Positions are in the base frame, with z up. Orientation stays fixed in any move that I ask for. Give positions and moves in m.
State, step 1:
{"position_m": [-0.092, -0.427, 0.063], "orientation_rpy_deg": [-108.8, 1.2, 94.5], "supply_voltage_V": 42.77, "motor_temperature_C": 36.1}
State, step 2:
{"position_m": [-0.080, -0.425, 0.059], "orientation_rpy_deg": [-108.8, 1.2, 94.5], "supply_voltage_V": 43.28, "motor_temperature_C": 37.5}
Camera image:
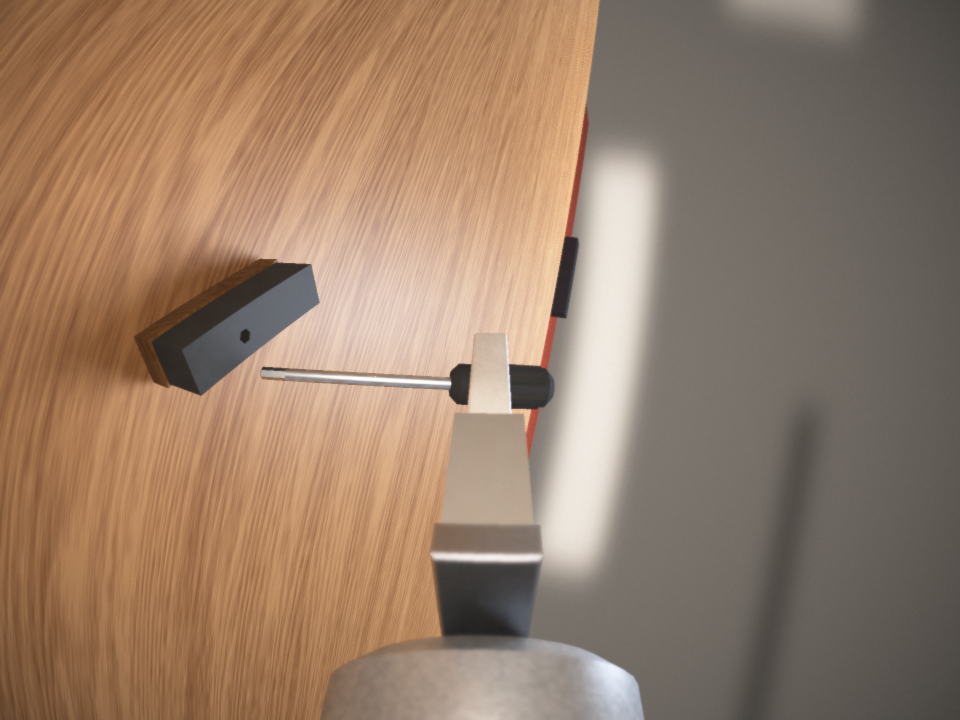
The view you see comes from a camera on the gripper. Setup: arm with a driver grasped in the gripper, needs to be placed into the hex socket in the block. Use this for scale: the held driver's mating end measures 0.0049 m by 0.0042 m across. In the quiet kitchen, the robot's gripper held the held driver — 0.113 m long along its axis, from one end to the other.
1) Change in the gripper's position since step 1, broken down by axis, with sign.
[0.012, 0.002, -0.004]
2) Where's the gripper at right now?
[-0.080, -0.425, 0.059]
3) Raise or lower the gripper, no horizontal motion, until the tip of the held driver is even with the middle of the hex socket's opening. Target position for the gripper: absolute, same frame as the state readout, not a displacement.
[-0.080, -0.425, 0.058]
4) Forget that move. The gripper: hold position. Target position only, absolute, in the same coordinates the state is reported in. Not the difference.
[-0.080, -0.425, 0.059]
